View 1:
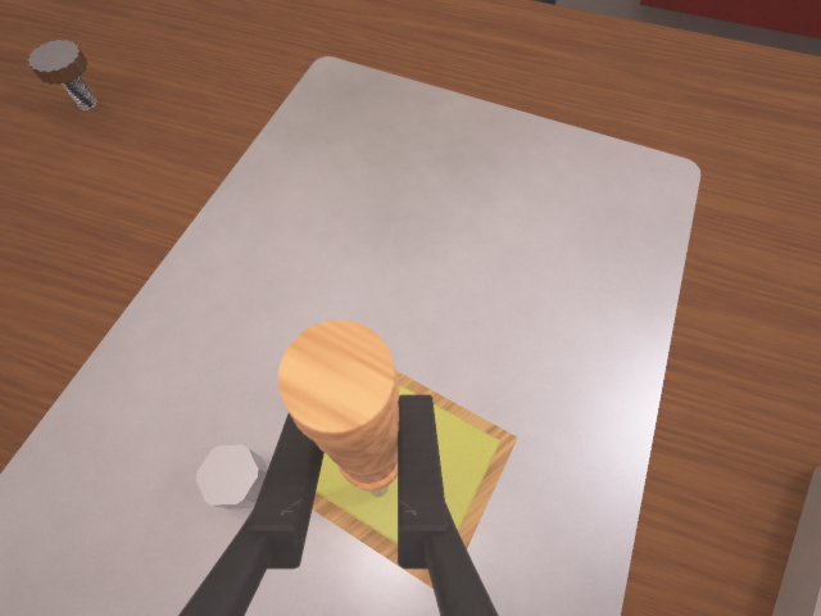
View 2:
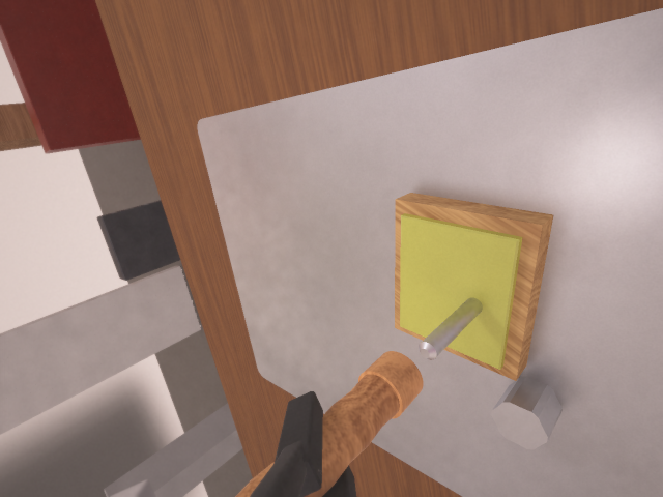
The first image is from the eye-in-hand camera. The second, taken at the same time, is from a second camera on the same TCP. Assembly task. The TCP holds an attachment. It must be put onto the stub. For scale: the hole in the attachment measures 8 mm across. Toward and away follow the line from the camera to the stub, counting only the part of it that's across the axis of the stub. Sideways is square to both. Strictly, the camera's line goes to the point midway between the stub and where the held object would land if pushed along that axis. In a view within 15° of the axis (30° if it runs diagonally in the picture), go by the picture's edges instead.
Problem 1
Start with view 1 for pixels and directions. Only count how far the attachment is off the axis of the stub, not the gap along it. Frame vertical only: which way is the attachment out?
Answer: Toward the top

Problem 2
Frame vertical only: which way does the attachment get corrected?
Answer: Toward the bottom

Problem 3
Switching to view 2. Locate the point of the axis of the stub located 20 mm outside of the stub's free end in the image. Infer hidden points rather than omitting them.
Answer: [394, 383]

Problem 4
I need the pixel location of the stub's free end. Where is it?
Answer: [424, 353]

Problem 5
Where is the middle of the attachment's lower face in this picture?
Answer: [400, 373]

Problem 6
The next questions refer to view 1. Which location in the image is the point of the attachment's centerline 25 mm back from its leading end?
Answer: [366, 445]

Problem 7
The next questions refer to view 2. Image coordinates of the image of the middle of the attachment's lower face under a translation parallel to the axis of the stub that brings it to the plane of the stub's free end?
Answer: [421, 353]

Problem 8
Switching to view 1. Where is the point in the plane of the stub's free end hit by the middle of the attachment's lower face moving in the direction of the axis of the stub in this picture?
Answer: [374, 465]

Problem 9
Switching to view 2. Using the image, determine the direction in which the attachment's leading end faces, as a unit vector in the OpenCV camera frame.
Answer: [0.67, -0.32, 0.67]

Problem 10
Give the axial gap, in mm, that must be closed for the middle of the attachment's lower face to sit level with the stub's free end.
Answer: 13.7 mm

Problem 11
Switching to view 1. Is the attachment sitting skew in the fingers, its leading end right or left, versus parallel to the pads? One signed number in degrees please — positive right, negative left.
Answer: 0

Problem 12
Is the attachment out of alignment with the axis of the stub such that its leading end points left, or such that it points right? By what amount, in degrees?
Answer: 0°

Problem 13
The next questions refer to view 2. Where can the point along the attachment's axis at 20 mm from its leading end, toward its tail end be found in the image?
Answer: [367, 406]

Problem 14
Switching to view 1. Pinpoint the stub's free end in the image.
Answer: [373, 471]

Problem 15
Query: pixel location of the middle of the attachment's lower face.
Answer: [371, 458]

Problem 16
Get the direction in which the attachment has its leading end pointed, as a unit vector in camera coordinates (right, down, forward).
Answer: [0.00, 0.41, 0.91]

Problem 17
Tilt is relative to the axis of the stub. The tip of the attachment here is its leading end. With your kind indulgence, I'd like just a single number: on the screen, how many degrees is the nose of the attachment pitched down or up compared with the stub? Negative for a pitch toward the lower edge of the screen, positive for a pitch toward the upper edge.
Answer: +2°

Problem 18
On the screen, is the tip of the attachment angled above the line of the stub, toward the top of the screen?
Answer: Yes

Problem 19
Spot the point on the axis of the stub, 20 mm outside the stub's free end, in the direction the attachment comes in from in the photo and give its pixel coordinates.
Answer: [370, 460]

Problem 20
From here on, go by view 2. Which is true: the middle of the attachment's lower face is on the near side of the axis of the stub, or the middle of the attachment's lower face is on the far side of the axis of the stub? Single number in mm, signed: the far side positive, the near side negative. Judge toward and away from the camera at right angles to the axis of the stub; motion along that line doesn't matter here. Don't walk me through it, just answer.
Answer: 1.5

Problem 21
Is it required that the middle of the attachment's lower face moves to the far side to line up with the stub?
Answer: no
